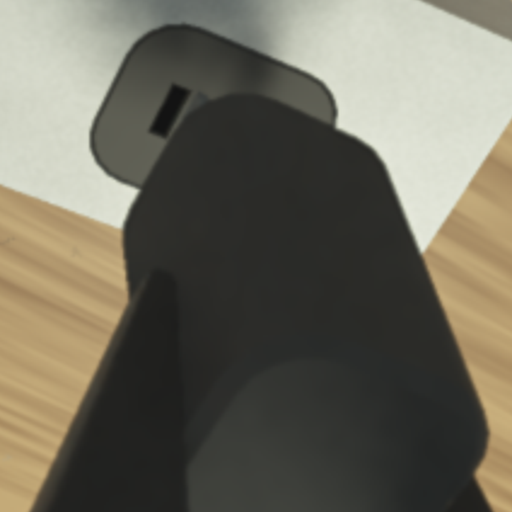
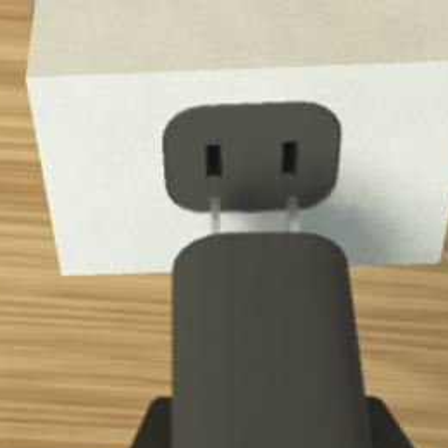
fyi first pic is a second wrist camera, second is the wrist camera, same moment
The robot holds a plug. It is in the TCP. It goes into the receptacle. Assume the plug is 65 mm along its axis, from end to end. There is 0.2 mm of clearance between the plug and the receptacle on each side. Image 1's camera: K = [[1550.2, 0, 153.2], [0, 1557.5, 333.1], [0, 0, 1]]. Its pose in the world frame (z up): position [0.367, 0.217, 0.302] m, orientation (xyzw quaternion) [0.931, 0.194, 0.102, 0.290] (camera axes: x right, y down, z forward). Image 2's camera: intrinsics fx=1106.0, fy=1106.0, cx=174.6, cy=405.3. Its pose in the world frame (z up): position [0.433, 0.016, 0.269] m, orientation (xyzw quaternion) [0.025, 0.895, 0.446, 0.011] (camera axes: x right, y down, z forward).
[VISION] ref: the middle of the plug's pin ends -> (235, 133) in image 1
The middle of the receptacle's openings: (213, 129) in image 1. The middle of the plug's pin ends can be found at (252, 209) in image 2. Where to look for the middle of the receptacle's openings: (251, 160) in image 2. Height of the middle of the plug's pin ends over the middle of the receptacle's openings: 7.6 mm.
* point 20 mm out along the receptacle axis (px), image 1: (231, 209)
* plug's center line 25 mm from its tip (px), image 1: (262, 241)
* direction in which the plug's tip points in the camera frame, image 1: [-0.08, -0.58, 0.81]
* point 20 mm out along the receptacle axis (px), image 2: (257, 245)
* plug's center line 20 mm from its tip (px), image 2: (258, 298)
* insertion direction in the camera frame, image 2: [0.00, -0.80, 0.60]
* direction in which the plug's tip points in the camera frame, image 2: [0.00, -0.80, 0.60]
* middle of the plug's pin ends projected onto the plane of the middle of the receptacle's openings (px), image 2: (250, 178)
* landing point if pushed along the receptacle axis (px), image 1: (228, 104)
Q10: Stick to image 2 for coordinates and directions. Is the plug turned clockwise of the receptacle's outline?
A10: Yes.
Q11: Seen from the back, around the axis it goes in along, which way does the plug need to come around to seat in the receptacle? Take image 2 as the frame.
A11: Counterclockwise
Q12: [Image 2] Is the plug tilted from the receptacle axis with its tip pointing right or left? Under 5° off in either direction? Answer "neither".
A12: neither
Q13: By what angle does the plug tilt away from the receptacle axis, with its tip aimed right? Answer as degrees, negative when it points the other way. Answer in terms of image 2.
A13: 0.0
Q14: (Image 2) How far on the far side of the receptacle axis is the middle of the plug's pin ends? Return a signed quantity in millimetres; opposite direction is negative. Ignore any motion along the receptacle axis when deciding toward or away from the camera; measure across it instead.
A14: 3.8
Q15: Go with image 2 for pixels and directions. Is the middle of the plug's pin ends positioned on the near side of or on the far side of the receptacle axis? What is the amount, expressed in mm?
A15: 3.8 mm to the far side
